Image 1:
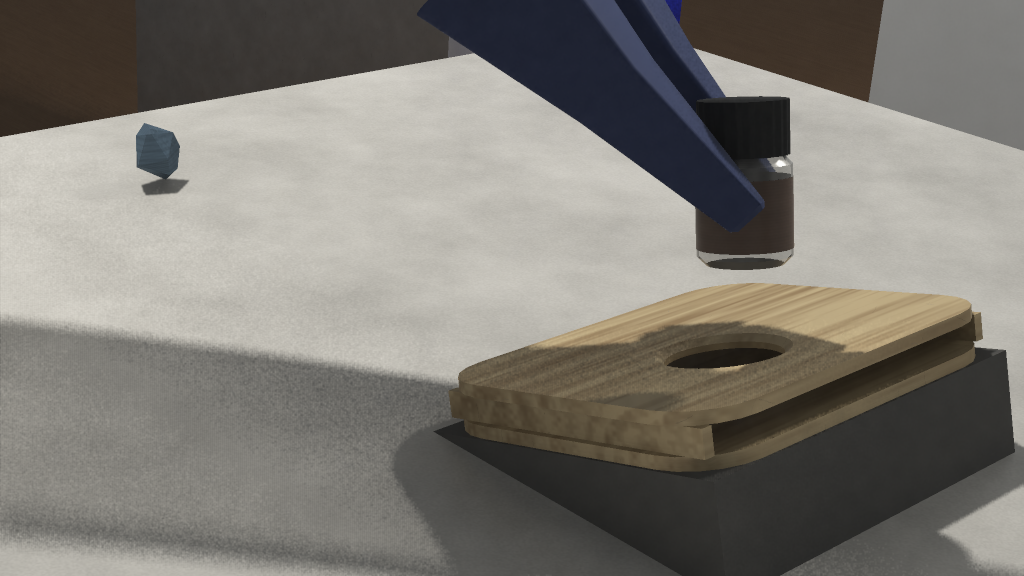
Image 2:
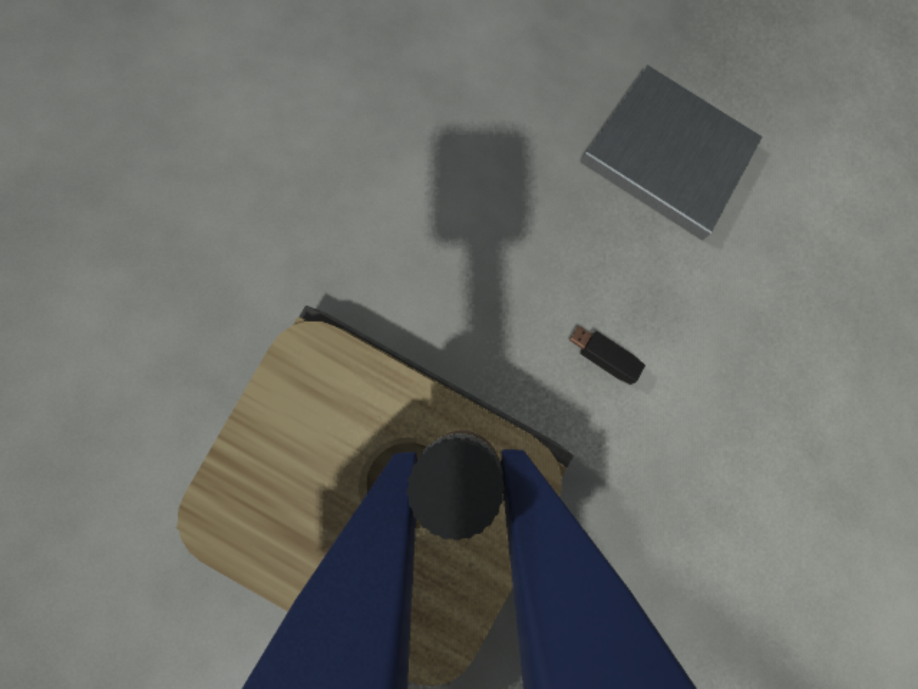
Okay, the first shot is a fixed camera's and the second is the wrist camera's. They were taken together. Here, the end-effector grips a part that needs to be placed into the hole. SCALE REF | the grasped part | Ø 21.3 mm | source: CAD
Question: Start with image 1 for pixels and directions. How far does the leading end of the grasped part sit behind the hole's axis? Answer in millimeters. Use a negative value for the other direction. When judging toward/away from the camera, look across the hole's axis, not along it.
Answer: -19.2
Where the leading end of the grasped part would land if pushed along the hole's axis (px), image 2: (461, 453)
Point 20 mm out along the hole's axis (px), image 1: (714, 266)
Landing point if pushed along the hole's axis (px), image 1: (756, 367)
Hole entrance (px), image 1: (723, 350)
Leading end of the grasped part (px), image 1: (745, 263)
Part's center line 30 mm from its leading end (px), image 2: (456, 485)
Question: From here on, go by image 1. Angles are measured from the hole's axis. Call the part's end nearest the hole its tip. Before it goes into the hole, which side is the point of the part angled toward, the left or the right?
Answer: It's angled toward the left.
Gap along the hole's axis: 23.7 mm
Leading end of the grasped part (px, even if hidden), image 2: (462, 468)
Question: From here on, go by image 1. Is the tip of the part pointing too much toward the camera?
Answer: Yes
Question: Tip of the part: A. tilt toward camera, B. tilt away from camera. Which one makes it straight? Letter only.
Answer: B
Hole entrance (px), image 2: (408, 487)
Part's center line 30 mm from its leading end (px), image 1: (743, 127)
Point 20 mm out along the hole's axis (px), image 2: (401, 504)
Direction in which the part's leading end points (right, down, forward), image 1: [0.04, 0.99, 0.17]
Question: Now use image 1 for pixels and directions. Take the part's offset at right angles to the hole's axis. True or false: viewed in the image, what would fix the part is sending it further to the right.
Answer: False
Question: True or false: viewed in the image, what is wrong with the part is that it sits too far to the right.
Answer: True
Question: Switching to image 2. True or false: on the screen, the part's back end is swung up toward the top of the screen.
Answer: True
